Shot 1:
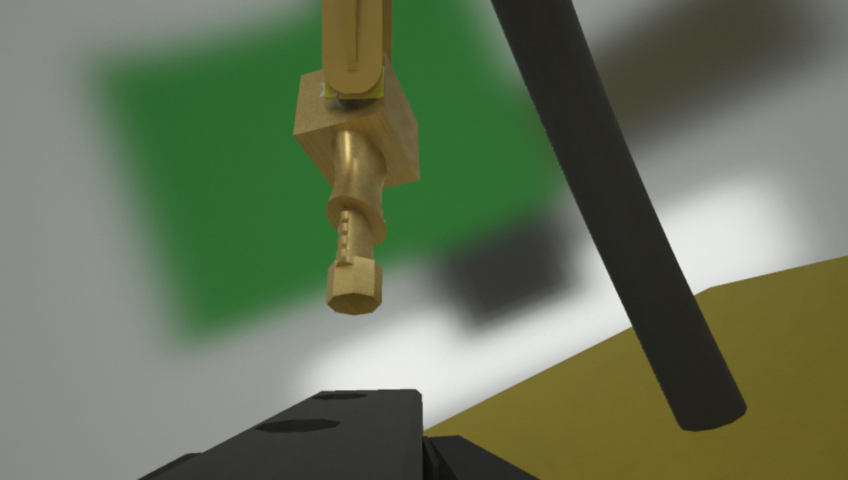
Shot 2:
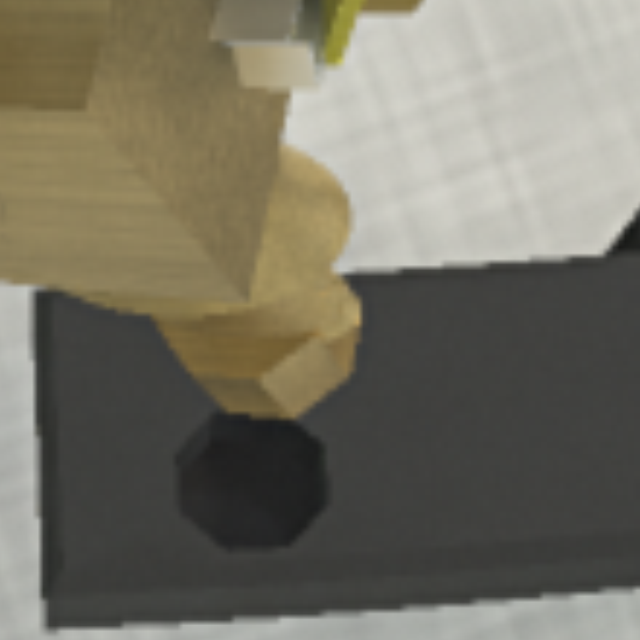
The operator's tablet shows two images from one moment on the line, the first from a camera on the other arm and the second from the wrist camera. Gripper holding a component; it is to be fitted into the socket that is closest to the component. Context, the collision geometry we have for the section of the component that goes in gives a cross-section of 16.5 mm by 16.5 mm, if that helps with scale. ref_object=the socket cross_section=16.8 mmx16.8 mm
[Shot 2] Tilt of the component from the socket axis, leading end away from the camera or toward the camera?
Away
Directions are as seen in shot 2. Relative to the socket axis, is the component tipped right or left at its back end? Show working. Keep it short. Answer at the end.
Leading end at (280, 340)
50 mm back along its center line: (101, 131)
If it were straight, that would be at (332, 91)
The difference has a component of 218.7 px left
At about 12.36 px/mm, that's 218.7 / 12.36 = 17.7 mm
Its back end leans asin(17.7 / 50) = 21° that way, so its leading end points right
So: Left
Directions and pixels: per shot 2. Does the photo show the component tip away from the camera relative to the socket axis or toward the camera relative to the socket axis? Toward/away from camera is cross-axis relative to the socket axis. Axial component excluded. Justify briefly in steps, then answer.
Shot 2: leading end at (280, 340), socket at (252, 478)
Shot 1: leading end at (353, 304), socket at (339, 396)
Let g be the gap along the axis, d the offset away from shot 2's camera, and s the offset to the right in shot 2
s ≈ -0.4 mm
In shot 2 it looks 14.1 mm out along the axis: 0.35 g + 0.94 d = 14.1
In shot 1 it looks 28.0 mm out along the axis: 1.0 g - 0.04 d - 0.09 s = 28.0
Solving: g = 28.1 mm, d = 4.5 mm
So: Away
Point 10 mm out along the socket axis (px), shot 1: (339, 363)
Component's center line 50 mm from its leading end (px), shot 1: (359, 181)
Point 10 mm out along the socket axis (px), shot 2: (259, 446)
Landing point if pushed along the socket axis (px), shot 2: (257, 440)
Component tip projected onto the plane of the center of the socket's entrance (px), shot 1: (353, 396)
